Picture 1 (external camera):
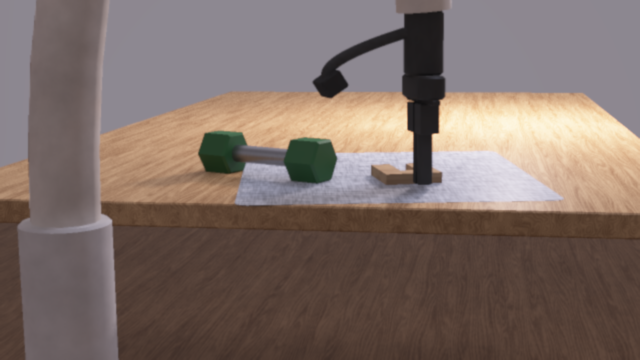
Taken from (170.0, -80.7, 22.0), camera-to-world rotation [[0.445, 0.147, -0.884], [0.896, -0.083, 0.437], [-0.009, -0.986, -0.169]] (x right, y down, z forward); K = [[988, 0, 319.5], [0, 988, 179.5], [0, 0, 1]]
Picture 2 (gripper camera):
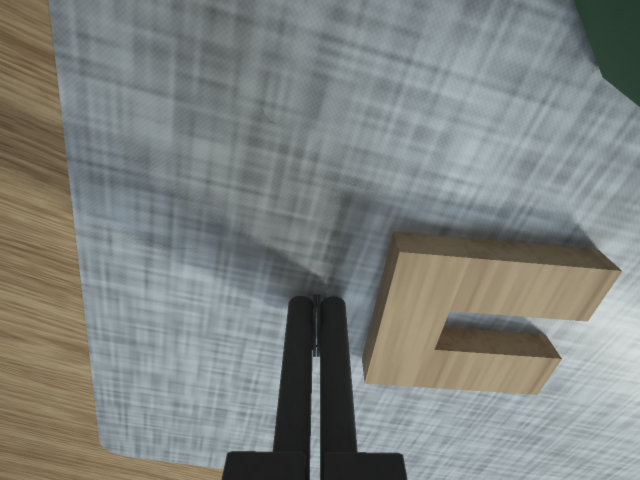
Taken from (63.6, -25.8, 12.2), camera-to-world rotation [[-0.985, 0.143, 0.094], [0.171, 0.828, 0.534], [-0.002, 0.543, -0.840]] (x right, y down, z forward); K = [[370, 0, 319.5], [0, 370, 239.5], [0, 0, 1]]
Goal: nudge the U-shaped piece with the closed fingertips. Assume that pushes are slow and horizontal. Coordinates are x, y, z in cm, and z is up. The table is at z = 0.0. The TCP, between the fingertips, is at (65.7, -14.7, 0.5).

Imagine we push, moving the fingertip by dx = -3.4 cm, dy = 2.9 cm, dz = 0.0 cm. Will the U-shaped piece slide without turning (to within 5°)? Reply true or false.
false

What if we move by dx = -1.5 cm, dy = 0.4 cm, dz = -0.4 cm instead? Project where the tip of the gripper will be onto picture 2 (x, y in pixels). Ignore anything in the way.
(352, 307)

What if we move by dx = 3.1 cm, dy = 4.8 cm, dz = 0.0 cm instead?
(273, 388)
